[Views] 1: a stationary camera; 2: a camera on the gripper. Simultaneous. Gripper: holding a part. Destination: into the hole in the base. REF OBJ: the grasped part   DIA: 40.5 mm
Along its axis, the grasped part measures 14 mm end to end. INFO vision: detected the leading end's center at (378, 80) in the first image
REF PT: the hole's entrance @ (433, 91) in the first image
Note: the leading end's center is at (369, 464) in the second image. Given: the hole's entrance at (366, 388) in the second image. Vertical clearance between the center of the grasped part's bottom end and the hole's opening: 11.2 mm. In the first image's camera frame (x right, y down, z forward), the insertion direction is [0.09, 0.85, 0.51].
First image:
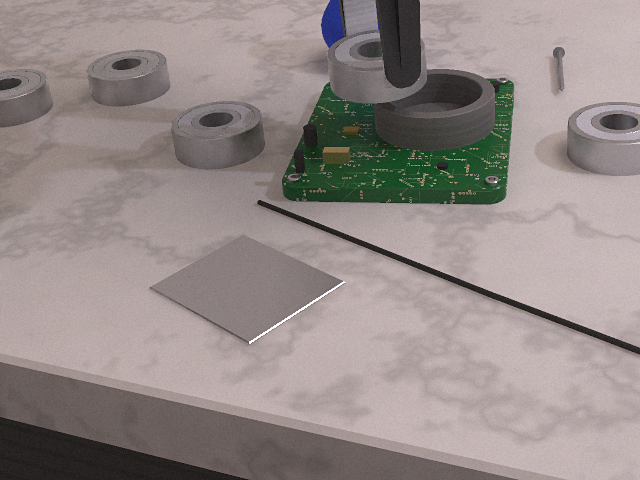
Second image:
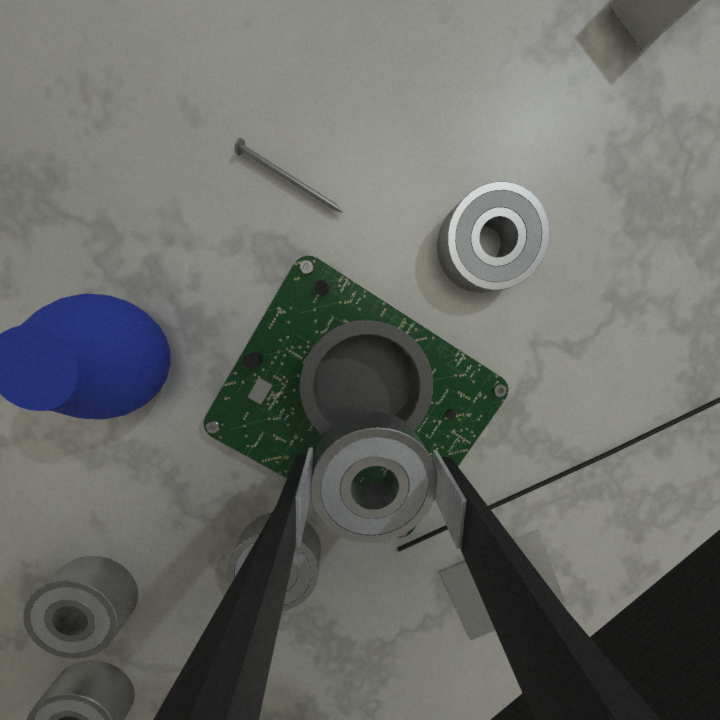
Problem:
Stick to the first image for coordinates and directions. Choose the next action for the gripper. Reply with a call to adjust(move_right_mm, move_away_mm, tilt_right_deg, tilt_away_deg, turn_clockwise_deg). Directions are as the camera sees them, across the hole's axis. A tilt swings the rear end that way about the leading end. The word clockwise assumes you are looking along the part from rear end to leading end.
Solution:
adjust(23.0, 10.9, 1, 3, 0)
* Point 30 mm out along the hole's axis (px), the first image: (431, 24)
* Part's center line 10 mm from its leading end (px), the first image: (376, 58)
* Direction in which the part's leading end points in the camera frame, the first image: [0.11, 0.82, 0.56]
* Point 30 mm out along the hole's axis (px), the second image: (373, 413)
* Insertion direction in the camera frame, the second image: [-0.04, -0.15, 0.99]
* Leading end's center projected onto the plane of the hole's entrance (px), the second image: (368, 450)
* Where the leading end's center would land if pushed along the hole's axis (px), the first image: (380, 105)
